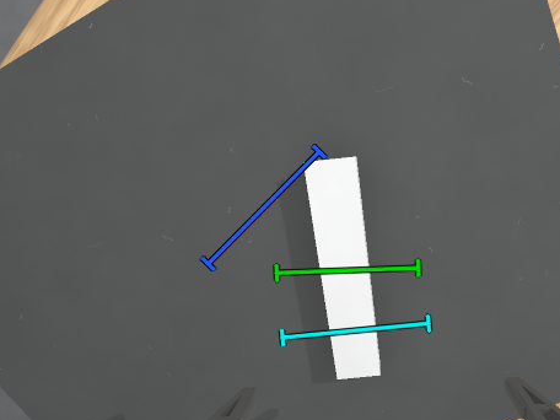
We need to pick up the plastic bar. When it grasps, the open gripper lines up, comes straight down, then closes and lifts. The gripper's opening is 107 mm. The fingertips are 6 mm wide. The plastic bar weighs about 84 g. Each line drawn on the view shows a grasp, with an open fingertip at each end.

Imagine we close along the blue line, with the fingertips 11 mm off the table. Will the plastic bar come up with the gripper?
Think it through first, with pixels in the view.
Open fingertips: (208, 263) and (319, 151)
Way in: clear.
The fingers overlap it by 7 mm from their tips.
They only catch its edge, so the first finger pushes it aside.
Answer: No.
